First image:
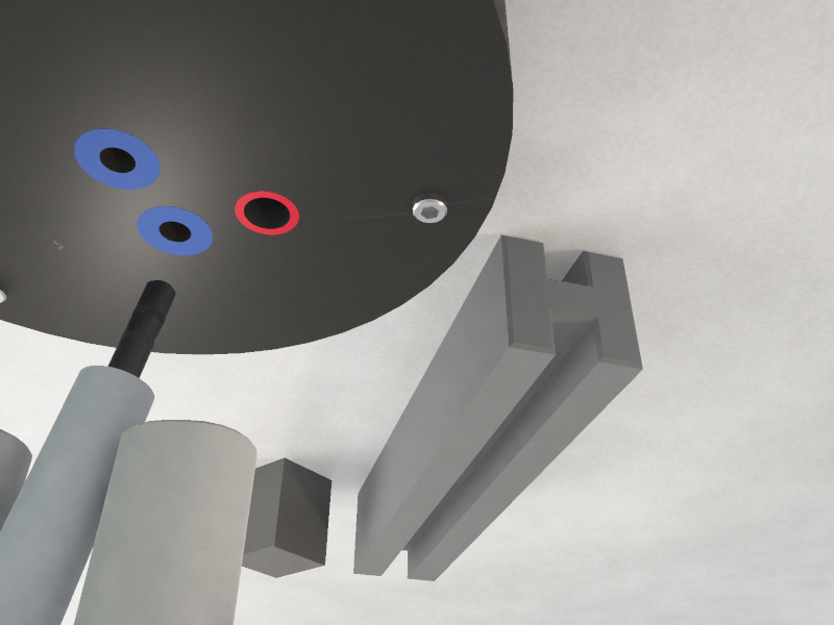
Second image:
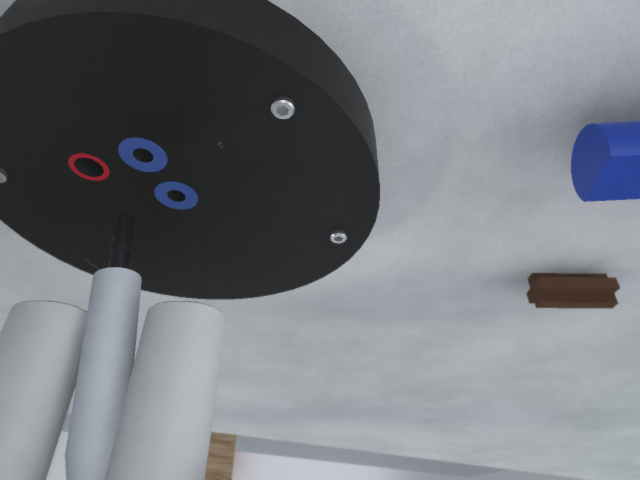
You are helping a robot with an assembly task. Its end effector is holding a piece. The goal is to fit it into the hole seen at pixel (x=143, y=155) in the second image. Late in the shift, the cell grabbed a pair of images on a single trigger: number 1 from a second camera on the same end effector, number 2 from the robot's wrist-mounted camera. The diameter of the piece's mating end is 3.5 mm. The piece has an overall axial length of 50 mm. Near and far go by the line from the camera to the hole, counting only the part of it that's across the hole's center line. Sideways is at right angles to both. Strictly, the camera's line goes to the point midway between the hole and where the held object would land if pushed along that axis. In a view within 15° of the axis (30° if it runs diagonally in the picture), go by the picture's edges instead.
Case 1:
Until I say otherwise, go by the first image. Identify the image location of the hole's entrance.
(175, 231)
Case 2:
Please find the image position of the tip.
(162, 286)
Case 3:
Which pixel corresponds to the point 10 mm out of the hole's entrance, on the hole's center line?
(159, 292)
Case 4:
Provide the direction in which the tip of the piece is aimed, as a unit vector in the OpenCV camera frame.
[0.15, -0.78, 0.60]
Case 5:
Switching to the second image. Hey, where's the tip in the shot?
(125, 216)
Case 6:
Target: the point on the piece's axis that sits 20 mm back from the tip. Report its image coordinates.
(114, 308)
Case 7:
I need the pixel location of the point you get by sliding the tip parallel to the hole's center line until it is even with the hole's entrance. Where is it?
(140, 170)
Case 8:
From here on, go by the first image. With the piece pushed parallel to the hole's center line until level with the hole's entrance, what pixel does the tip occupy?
(182, 208)
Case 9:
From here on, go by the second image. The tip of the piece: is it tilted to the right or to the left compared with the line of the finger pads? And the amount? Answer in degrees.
Left, 8 degrees
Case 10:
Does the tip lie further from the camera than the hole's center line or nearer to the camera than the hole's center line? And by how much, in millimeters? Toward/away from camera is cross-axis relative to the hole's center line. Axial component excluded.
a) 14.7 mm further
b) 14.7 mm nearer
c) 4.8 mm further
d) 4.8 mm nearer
c
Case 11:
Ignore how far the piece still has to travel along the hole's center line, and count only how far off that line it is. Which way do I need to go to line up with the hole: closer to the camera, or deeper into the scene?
Closer to the camera.
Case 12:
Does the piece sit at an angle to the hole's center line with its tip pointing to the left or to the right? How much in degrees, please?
Left, 8 degrees
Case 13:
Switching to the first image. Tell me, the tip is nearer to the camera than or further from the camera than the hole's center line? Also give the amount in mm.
Nearer, 4.8 mm
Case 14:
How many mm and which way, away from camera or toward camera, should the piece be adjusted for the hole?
4.8 mm away from the camera.
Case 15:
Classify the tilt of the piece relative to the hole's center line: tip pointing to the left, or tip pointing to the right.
Right
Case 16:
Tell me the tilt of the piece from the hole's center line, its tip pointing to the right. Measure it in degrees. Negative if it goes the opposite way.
8
